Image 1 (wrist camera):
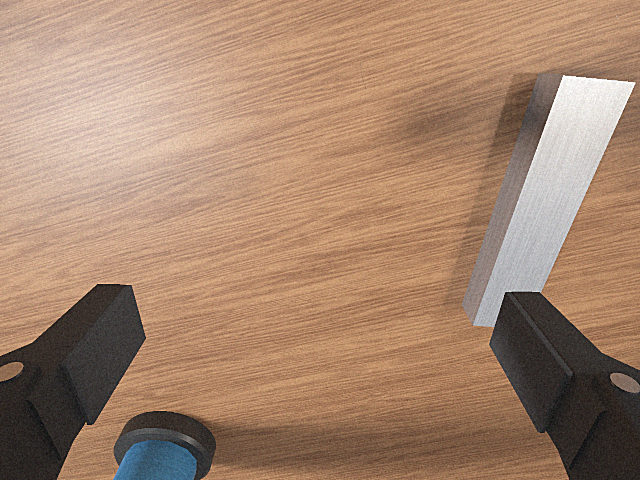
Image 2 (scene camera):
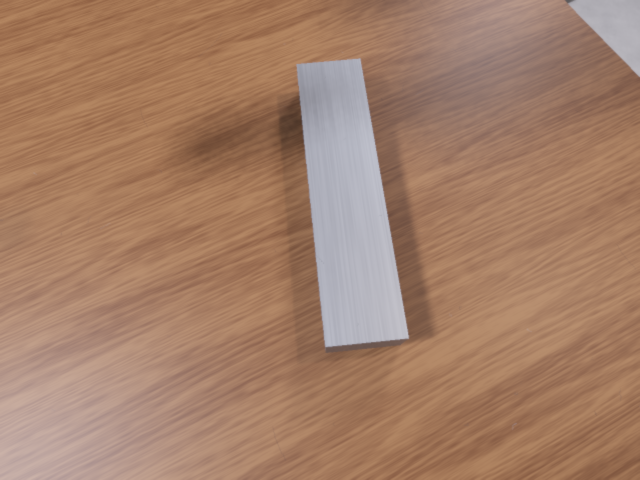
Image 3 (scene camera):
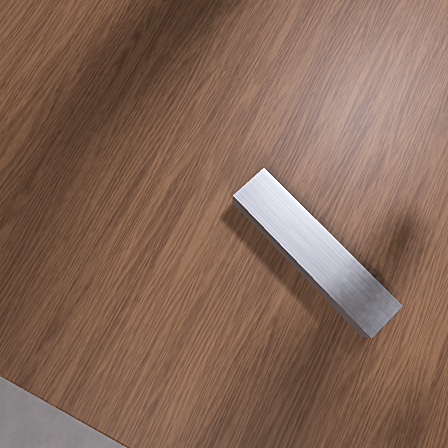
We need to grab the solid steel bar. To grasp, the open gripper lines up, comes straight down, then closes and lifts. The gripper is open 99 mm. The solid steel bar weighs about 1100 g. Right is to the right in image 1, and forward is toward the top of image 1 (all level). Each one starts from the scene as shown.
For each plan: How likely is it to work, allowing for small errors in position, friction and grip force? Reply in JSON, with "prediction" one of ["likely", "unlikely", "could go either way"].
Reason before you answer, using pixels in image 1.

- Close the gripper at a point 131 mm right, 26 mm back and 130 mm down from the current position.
Open fingertips: [451, 212] and [609, 215]
Their height above the table: 12 mm
Way in: clear.
The fingers overlap it by 11 mm from their tips.
Width at the pads: 37 mm
Once gripped, the pads press on it head-on.
Weight: about 1100 g
Center of mass: [530, 216], 2 mm horizontally from the middle of where it's gripped
The pads can hold that.
Answer: {"prediction": "likely"}

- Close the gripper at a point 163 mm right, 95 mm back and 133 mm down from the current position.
Open fingertips: [477, 298] and [615, 301]
Their height above the table: 9 mm
Way in: a finger hits the solid steel bar at [482, 321].
Answer: {"prediction": "unlikely"}
